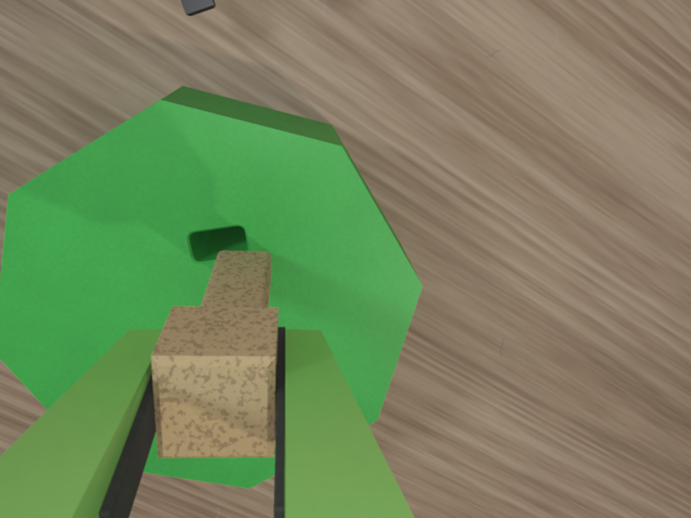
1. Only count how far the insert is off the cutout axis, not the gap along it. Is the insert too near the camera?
No
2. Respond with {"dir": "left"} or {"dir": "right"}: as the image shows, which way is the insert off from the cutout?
{"dir": "right"}
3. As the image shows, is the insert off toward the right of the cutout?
Yes
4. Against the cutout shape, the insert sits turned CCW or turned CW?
CW
